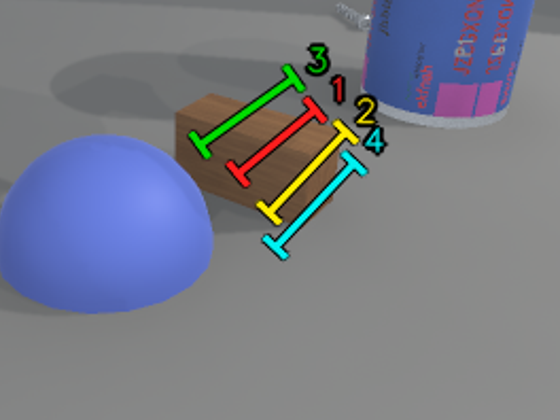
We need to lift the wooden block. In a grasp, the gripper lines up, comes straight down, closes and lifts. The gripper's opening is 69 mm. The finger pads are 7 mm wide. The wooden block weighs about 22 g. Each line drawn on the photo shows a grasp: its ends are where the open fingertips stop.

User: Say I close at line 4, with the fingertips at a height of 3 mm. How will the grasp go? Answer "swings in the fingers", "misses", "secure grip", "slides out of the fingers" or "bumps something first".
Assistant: secure grip
